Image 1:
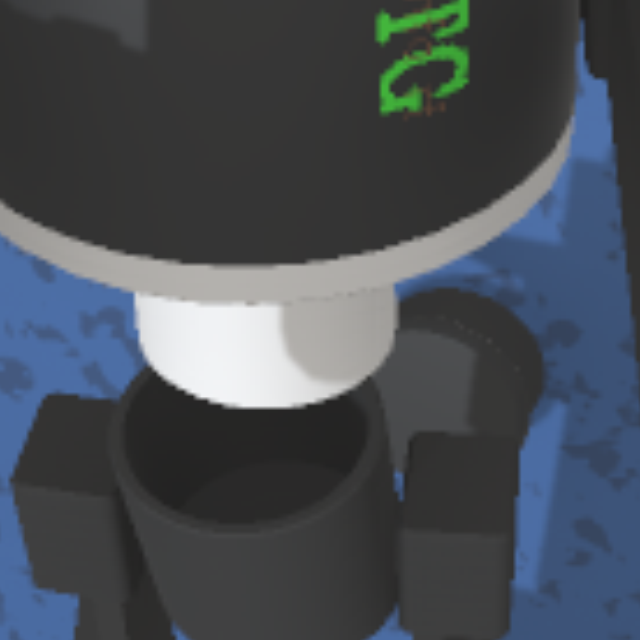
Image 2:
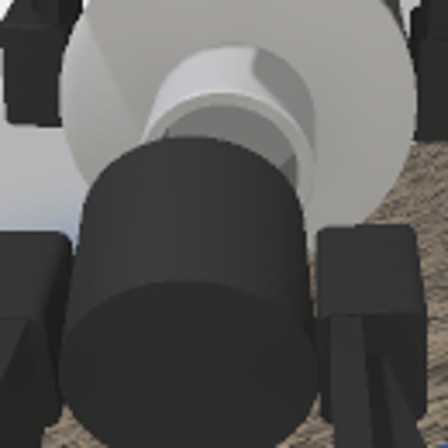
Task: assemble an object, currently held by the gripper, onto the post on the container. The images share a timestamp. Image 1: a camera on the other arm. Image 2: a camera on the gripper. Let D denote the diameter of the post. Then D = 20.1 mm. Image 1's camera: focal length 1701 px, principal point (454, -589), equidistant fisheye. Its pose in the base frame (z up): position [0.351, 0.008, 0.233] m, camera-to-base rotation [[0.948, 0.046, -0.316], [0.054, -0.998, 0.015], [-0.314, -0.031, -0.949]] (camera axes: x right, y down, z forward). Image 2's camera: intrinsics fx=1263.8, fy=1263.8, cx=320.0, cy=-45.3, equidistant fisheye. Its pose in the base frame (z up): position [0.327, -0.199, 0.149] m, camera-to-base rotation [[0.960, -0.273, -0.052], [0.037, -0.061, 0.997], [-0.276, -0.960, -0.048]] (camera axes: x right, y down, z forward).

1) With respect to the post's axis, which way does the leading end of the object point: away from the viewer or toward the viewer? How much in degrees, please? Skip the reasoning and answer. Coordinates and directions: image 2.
toward, 9°
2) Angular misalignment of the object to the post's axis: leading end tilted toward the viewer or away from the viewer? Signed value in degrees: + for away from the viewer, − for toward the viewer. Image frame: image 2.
-9
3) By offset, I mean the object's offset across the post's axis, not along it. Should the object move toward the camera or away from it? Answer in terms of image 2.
toward
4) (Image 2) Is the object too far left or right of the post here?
left
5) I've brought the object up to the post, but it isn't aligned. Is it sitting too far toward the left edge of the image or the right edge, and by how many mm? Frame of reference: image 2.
The left edge, 2 mm
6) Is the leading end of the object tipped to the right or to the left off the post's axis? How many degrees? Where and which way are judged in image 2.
left, 6°
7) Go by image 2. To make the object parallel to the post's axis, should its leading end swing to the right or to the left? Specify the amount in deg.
right, 6°
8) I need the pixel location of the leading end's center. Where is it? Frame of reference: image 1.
(245, 425)
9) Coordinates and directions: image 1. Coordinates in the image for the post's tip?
(267, 328)
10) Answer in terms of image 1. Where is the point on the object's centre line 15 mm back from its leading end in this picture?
(270, 521)
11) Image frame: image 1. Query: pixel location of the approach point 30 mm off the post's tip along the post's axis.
(283, 573)
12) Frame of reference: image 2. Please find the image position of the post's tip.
(224, 173)
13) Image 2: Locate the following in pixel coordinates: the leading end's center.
(192, 229)
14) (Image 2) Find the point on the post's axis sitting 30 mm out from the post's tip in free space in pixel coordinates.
(201, 306)
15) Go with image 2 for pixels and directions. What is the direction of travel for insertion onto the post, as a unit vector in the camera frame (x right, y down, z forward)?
[0.00, -0.24, 0.97]
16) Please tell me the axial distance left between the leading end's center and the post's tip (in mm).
12 mm
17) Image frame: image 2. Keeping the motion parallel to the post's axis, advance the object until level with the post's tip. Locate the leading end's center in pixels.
(202, 181)
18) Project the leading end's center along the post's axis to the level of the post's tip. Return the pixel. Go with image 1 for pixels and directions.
(237, 318)
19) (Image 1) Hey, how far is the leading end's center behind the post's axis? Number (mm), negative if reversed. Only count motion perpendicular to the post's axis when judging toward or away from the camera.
1
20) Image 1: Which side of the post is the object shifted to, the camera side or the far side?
The far side, 1 mm.
